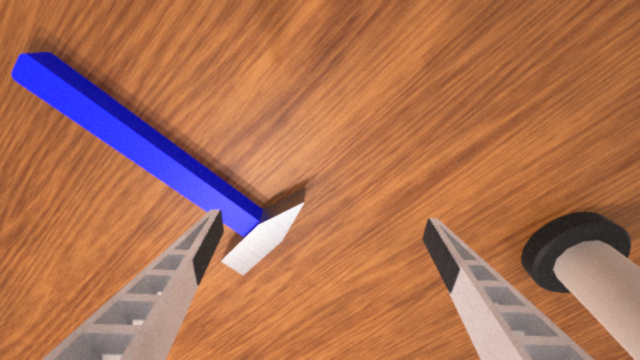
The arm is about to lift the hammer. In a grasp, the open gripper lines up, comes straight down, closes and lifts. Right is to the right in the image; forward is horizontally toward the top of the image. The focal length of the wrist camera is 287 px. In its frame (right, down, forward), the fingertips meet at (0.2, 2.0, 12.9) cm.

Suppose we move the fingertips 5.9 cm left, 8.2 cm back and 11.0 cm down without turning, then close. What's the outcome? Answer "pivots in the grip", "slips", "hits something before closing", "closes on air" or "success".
success

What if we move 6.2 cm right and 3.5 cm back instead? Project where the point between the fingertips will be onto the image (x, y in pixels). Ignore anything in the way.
(446, 280)

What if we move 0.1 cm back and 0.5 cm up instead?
(325, 232)

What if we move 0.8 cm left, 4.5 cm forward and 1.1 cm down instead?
(304, 119)

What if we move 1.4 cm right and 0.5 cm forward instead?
(356, 215)
